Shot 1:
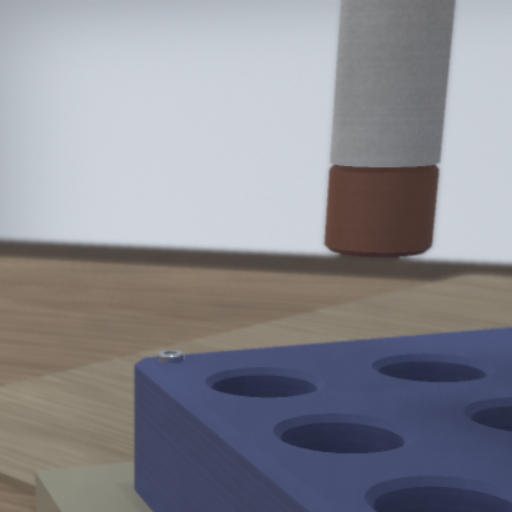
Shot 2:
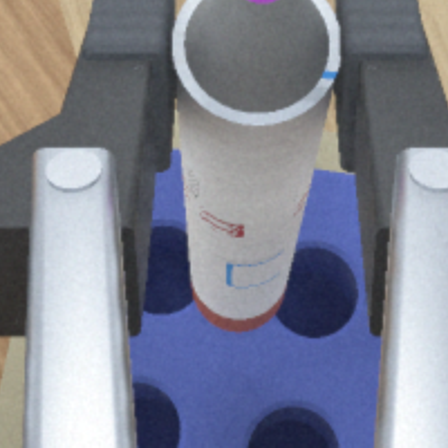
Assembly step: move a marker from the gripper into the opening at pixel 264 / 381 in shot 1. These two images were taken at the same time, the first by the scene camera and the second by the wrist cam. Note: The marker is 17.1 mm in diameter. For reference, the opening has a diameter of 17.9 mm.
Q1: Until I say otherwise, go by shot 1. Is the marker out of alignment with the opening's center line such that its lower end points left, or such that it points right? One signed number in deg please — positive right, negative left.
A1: -1
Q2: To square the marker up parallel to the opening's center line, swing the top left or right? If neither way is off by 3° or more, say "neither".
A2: neither
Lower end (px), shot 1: (376, 250)
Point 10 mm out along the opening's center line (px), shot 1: (265, 325)
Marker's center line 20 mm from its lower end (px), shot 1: (386, 127)
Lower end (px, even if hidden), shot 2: (238, 285)
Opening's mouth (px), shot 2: (162, 268)
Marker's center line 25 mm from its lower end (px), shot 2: (240, 255)
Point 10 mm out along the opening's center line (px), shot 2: (158, 257)
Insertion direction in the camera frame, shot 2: [0.00, 0.46, 0.89]
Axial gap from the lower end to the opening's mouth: 22.5 mm
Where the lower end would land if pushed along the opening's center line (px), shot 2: (239, 307)
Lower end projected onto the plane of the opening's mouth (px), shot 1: (369, 381)
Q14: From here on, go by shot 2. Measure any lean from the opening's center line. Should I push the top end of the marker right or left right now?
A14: Left
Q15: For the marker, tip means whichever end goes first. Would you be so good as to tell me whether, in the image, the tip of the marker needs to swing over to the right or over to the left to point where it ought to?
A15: It needs to swing 2° over to the right.
